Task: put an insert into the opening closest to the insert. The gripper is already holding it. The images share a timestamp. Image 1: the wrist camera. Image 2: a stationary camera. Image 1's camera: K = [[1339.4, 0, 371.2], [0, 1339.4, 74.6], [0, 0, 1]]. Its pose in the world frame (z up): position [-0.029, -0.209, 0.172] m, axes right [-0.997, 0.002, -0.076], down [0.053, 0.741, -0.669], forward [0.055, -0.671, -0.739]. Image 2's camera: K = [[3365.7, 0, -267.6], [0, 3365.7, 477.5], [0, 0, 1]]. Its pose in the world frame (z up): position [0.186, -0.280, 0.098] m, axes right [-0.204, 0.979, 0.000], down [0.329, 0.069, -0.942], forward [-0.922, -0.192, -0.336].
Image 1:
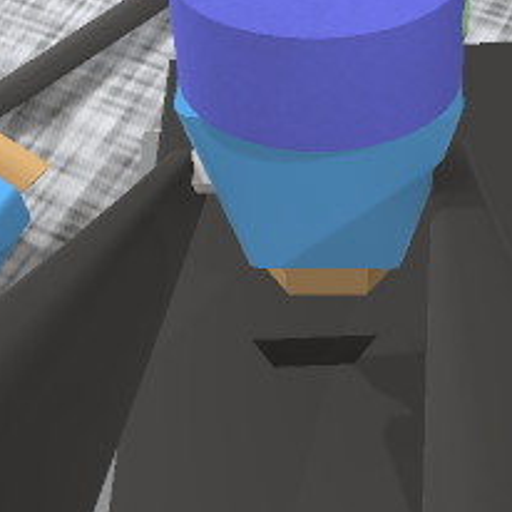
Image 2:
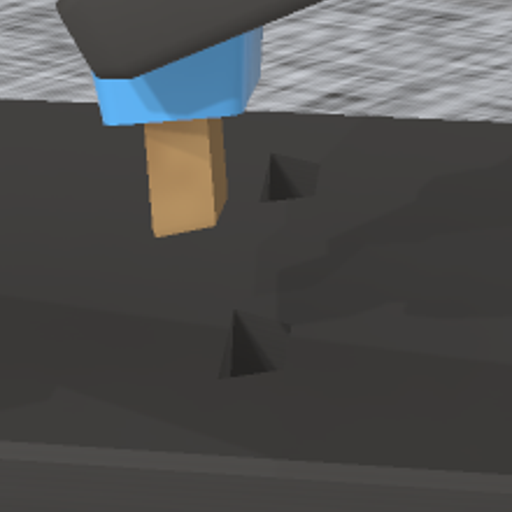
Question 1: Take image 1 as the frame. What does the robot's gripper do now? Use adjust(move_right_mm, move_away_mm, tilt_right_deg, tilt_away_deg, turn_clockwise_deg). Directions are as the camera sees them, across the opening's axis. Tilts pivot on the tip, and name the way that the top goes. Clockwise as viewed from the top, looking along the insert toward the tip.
adjust(-3.0, -3.8, -6, -7, -1)
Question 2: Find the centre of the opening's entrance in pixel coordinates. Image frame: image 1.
(314, 351)
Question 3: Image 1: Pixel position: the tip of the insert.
(327, 283)
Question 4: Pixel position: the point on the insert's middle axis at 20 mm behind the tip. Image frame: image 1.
(323, 154)
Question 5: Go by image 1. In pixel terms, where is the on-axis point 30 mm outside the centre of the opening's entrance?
(281, 193)
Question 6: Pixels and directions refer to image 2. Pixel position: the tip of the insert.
(193, 214)
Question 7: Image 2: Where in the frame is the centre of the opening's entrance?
(256, 344)
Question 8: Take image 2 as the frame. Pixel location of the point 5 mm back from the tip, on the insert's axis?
(187, 133)
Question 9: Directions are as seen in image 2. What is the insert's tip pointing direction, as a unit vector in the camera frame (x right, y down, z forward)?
[0.11, 0.96, 0.24]
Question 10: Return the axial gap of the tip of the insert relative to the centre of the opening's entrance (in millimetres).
7
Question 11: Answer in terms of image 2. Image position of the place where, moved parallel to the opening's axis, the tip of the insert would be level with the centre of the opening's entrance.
(188, 330)
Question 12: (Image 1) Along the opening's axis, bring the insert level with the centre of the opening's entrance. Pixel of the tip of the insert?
(333, 318)
